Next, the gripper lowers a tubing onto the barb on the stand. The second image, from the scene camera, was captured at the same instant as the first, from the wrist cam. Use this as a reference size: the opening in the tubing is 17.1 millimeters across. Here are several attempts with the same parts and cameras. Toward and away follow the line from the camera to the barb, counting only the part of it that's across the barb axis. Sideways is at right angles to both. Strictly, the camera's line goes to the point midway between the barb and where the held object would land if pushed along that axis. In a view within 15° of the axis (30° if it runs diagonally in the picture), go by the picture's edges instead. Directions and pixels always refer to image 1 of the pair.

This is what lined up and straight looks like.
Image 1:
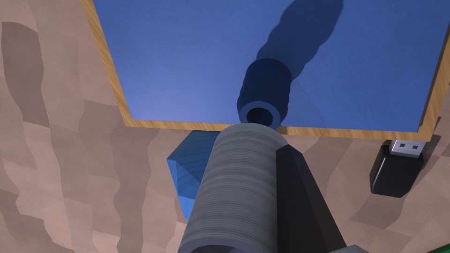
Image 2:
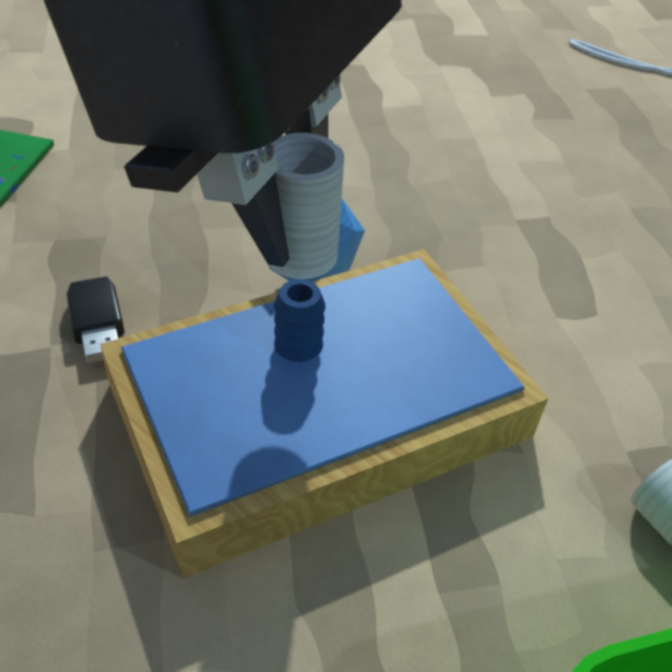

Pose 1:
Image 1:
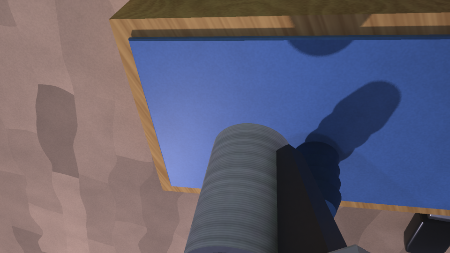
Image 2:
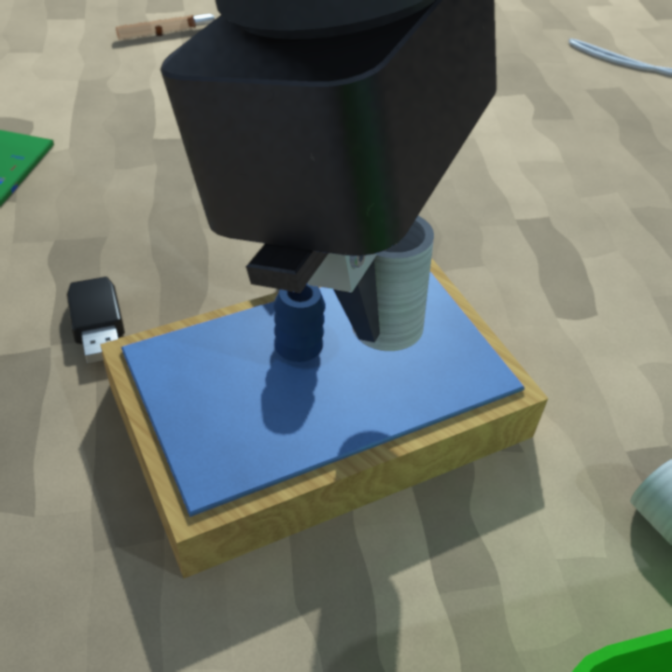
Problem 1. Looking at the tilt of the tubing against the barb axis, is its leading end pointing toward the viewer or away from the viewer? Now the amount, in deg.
toward, 3°
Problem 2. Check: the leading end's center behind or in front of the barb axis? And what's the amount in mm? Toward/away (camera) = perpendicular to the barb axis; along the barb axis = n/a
in front, 23 mm

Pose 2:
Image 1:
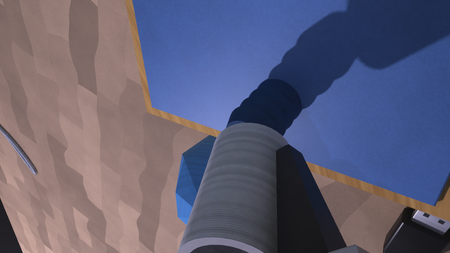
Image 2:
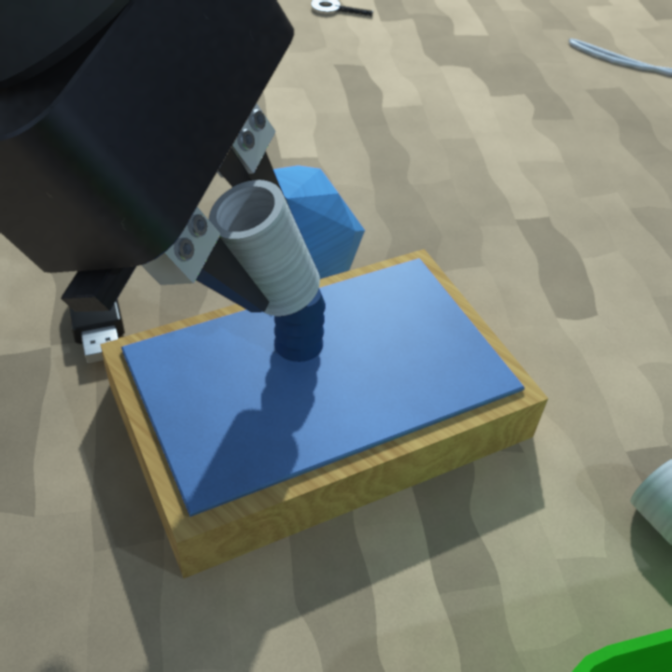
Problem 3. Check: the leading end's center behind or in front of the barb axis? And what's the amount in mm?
in front, 2 mm

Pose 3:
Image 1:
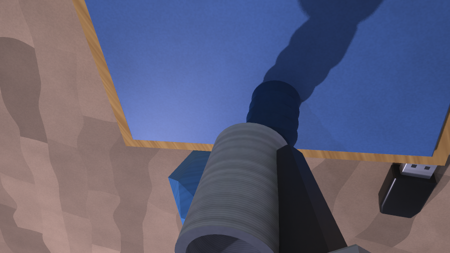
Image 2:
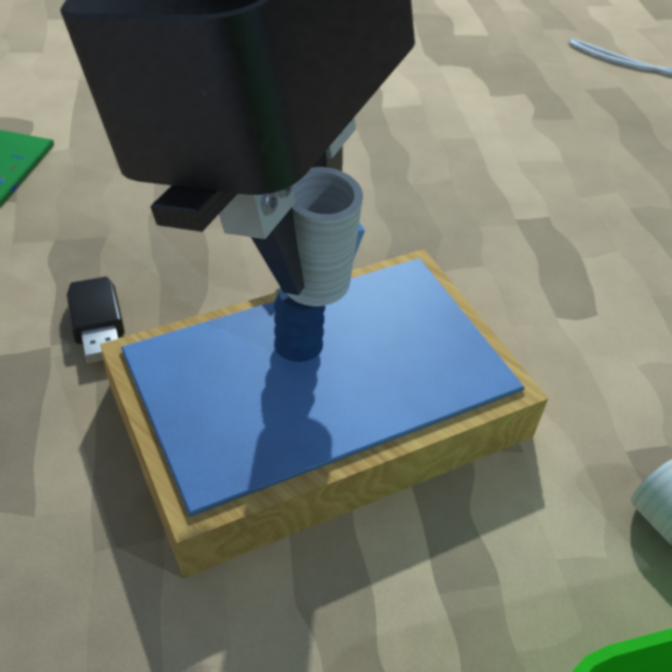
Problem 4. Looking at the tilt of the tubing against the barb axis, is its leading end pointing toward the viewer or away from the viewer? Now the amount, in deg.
away, 5°
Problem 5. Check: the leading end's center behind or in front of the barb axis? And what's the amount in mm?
in front, 2 mm

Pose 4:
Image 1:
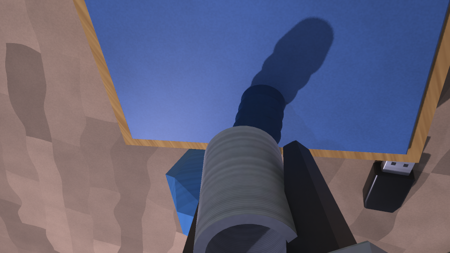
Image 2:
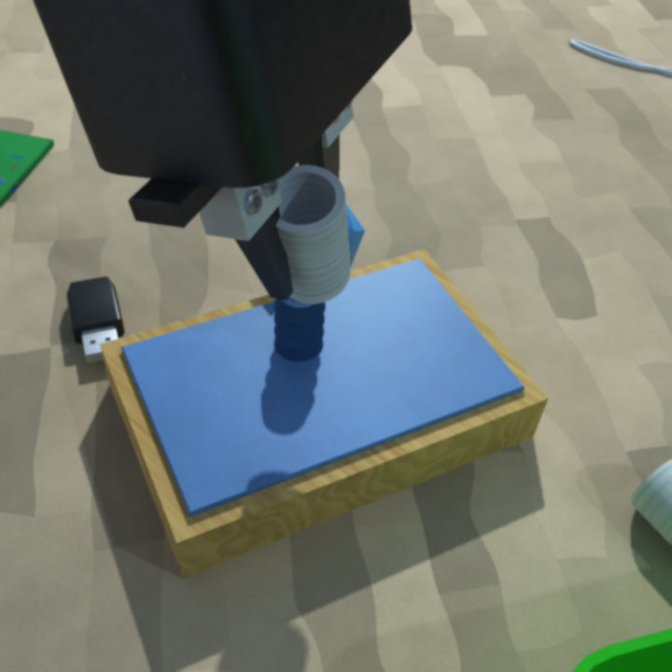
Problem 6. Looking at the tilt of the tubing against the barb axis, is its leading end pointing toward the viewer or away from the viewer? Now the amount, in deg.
away, 13°
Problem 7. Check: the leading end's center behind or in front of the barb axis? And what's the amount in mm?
in front, 7 mm

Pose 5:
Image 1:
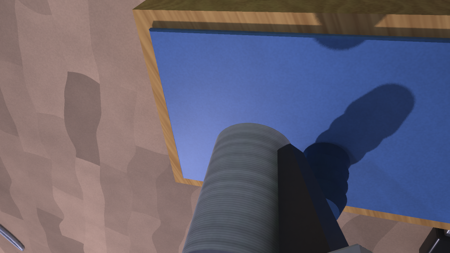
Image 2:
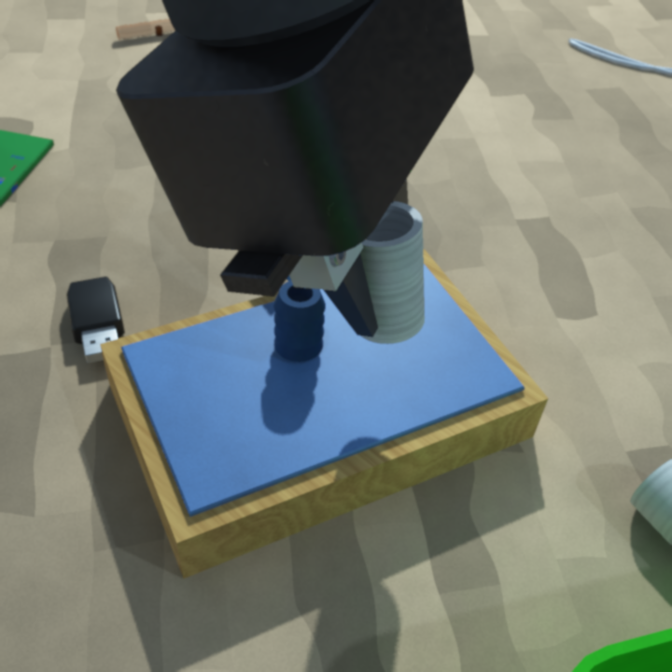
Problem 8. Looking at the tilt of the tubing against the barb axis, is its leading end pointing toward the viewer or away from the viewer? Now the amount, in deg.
toward, 7°
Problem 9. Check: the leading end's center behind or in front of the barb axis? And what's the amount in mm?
in front, 21 mm
